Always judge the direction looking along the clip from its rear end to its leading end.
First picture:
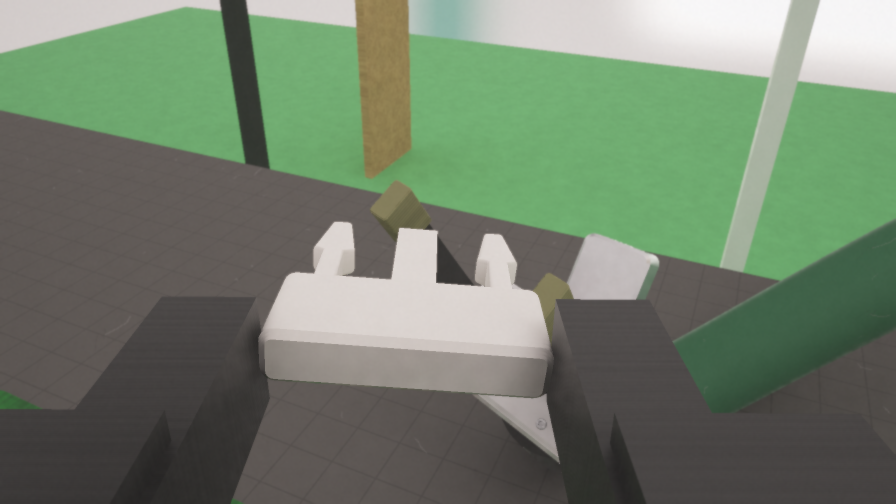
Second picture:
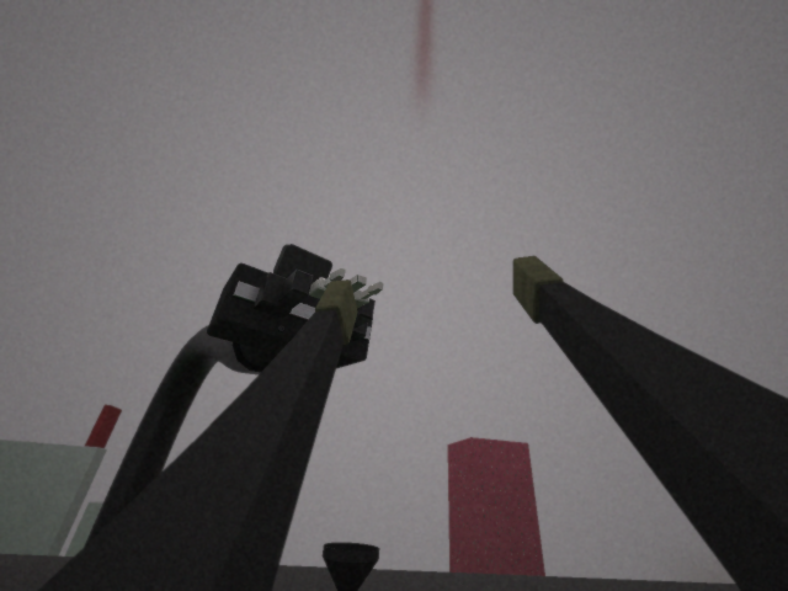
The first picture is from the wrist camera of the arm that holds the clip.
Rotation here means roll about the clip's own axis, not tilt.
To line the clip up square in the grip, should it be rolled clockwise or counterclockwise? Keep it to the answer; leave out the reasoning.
counterclockwise

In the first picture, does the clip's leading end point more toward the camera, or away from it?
away

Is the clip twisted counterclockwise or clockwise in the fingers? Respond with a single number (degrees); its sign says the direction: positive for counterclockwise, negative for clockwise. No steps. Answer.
-4
